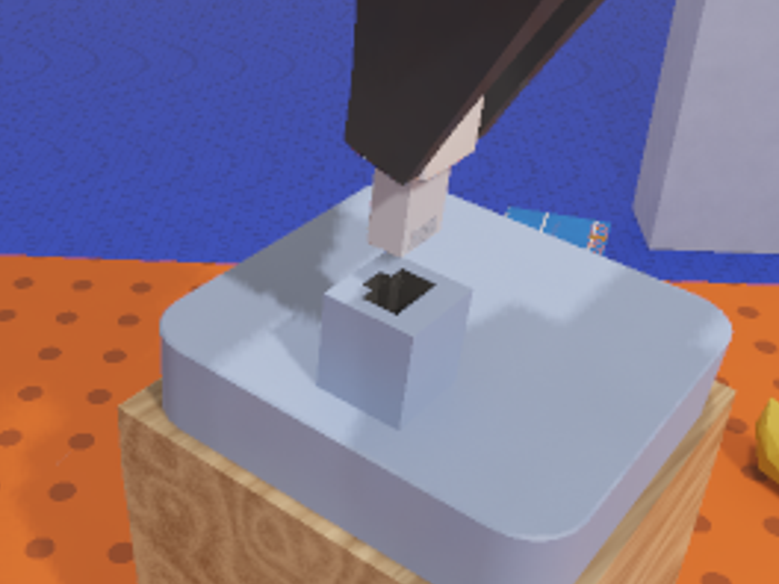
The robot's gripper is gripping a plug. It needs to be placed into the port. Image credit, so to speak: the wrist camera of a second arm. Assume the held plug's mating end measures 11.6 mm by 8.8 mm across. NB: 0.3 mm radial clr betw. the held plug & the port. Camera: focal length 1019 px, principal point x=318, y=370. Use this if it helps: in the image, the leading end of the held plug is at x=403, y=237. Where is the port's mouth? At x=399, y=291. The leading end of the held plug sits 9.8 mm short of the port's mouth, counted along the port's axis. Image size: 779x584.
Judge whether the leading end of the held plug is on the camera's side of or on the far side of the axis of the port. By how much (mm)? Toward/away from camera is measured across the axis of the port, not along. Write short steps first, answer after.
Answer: Tip at x=403, y=237, port at x=399, y=291
Gap along the axis ≈ 9.8 mm
Pushed straight in, it lands at x=397, y=287
Its miss has a component of 3.0 px away from the camera
Scale that way ≈ 3.29 px/mm
Offset = 3.0 / 3.29 = 0.9 mm
Final answer: 0.9 mm to the far side

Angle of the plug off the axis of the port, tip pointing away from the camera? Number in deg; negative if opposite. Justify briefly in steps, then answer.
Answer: If it were straight, the plug would be seen about 59° from end-on
It's seen about 59° from end-on
Its rear end leans 59 - 59 = 0°
Final answer: 0
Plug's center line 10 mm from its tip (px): x=411, y=182
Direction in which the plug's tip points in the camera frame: [-0.07, 0.78, 0.62]
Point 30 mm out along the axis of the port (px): x=422, y=125
